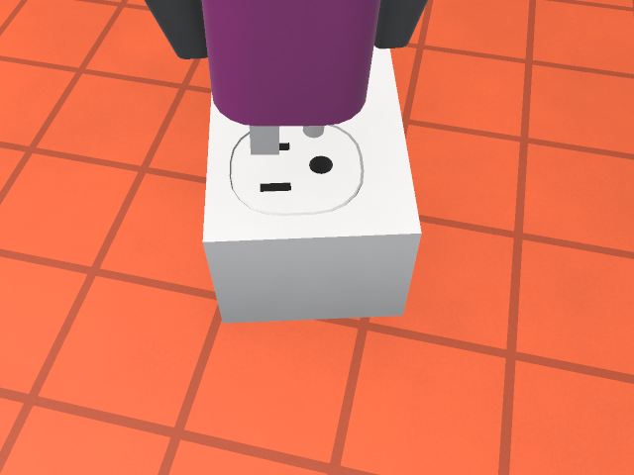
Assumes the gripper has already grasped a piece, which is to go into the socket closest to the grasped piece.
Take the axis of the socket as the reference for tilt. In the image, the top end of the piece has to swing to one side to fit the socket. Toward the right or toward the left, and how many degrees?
Toward the left, 3°

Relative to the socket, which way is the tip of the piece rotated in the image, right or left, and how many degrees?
Left, 3 degrees

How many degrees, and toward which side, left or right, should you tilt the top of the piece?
3 degrees, left

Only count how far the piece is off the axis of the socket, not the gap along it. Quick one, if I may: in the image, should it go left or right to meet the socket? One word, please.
right

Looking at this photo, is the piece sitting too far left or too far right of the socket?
It's sitting too far left.

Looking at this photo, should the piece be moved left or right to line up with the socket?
It should be moved right.
